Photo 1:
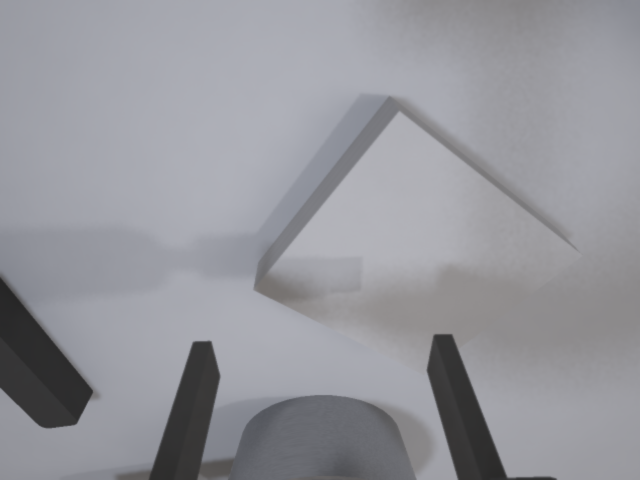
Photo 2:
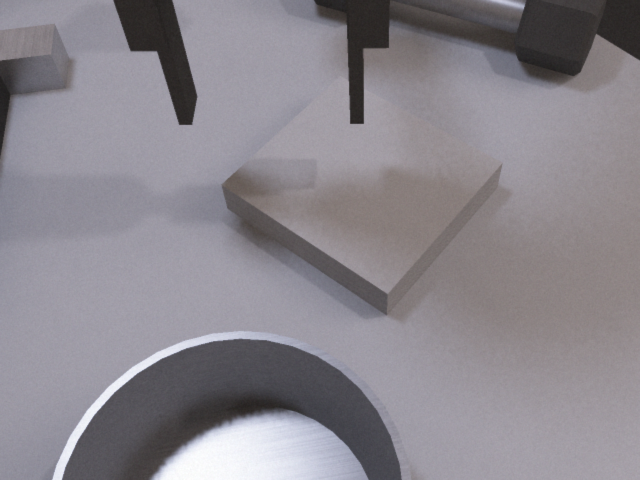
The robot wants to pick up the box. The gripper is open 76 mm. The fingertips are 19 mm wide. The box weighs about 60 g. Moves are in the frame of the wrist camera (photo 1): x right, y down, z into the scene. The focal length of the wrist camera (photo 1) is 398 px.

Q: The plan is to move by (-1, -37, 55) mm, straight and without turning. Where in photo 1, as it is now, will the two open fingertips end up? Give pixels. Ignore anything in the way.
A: (243, 248) and (396, 244)

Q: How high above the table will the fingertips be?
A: 1 mm

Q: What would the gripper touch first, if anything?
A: The box

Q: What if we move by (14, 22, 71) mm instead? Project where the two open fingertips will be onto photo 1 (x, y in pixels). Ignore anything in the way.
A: (276, 358) and (418, 354)

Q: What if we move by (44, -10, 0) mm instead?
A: (338, 329) and (550, 323)

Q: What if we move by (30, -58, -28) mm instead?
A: (296, 181) and (560, 174)
